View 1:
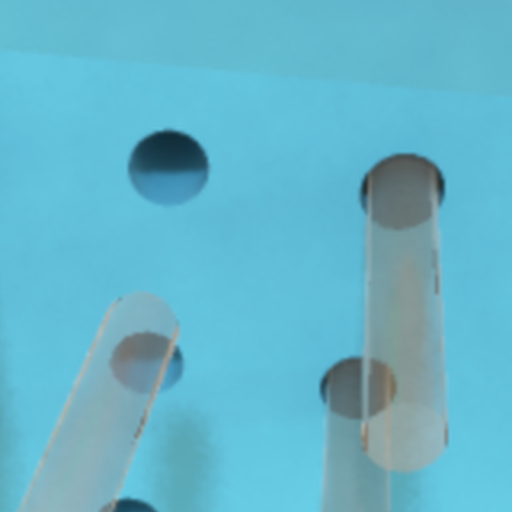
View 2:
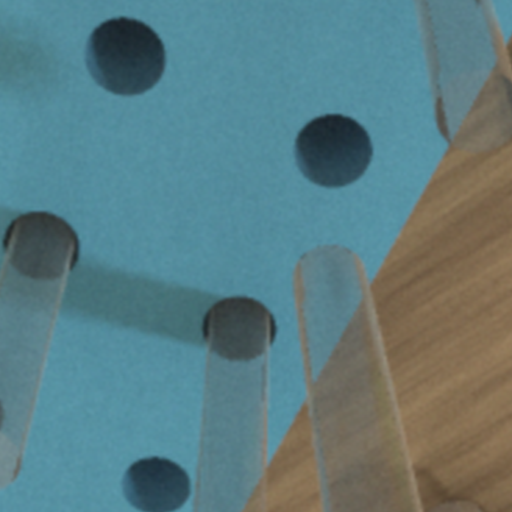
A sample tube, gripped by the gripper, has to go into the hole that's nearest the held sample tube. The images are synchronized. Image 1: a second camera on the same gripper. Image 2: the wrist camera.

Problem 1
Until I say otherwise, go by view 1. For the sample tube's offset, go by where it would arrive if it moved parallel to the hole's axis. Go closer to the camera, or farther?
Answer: Closer.
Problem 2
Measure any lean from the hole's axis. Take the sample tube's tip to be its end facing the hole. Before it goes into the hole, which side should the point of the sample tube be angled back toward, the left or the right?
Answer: It should be angled back toward the left.
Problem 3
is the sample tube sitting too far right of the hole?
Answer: yes
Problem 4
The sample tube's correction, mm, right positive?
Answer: -0.8 mm
